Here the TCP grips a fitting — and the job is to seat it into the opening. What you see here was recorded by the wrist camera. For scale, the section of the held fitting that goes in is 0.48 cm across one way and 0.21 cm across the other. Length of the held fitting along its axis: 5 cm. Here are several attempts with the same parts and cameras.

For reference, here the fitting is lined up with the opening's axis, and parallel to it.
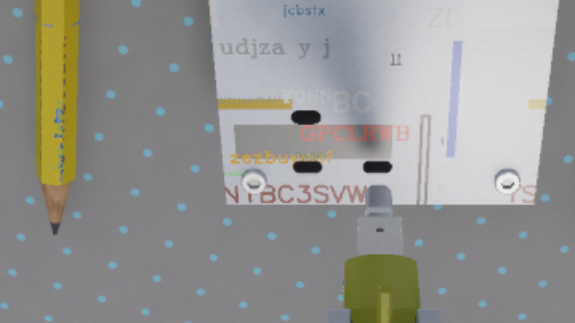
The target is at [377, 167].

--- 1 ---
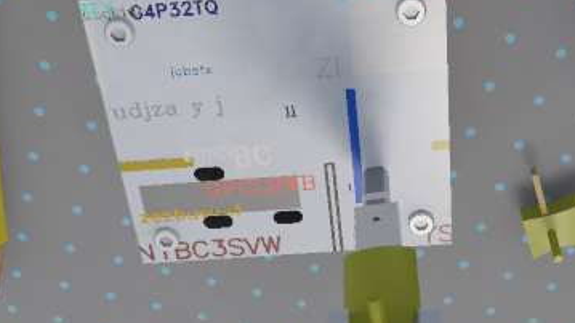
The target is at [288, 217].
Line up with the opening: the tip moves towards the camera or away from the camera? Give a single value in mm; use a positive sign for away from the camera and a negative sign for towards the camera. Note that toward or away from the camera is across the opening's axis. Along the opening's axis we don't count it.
+10.5

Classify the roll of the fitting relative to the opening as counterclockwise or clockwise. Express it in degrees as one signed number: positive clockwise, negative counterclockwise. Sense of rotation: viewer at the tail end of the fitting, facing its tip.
-4

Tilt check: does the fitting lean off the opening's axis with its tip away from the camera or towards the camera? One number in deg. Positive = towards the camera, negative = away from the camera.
+5

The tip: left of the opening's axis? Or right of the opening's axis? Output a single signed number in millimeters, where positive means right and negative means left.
+15.1

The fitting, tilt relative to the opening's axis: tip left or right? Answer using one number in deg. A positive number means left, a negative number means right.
+1

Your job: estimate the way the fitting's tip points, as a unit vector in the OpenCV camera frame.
[-0.02, -0.69, 0.72]

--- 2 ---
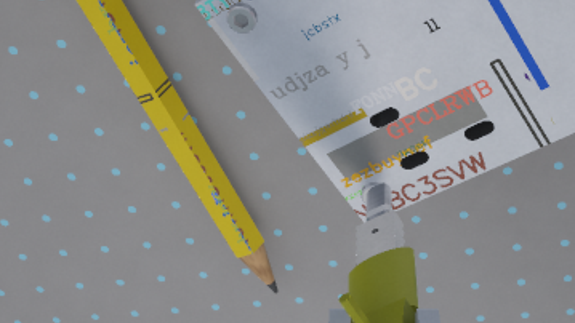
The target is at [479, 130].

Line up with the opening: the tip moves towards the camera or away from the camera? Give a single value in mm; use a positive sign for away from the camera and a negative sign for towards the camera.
-11.9

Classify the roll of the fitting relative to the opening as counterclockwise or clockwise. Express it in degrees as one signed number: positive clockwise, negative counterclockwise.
+4

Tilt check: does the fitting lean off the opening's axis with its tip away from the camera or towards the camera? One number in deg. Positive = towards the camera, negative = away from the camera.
-6

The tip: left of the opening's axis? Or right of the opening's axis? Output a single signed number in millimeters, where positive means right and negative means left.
-16.7

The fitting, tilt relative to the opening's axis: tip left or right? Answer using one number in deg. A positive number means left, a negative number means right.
+5

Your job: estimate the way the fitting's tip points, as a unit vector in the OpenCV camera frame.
[0.00, -0.62, 0.79]

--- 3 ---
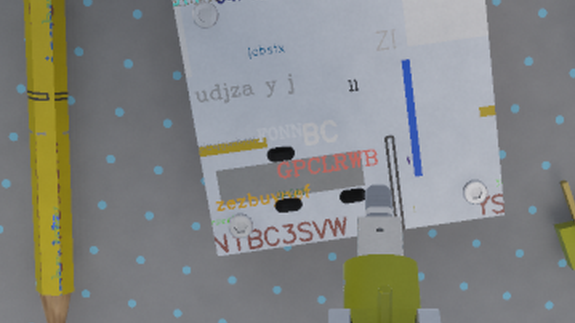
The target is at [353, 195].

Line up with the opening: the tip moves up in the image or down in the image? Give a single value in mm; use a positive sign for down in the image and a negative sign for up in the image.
+5.1

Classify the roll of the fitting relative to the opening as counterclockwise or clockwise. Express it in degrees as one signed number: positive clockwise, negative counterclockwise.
+7

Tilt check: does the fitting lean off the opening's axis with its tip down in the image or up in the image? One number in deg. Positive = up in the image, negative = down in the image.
+21

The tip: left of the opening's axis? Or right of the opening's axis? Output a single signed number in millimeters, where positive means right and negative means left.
+3.1

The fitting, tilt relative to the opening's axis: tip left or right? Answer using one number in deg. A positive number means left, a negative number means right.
-4

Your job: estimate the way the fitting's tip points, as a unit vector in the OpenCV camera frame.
[0.00, -0.62, 0.79]

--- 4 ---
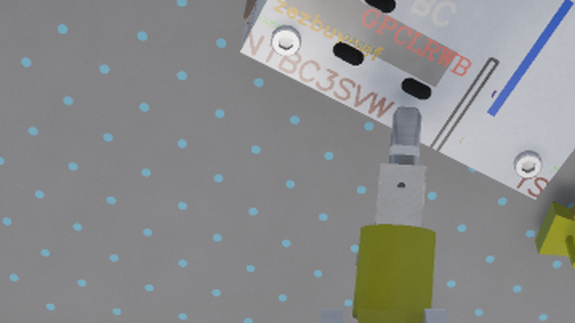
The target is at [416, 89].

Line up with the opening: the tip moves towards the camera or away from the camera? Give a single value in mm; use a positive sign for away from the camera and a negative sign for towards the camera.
-2.4

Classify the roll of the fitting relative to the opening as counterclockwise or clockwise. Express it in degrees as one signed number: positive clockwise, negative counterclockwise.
-29

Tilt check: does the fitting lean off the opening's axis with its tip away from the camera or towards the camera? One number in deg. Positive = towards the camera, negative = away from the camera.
+26

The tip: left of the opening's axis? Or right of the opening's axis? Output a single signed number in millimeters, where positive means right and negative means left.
-1.7

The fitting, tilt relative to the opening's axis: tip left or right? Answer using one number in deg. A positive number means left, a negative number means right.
-8

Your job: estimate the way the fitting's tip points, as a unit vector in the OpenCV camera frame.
[0.09, -0.90, 0.43]
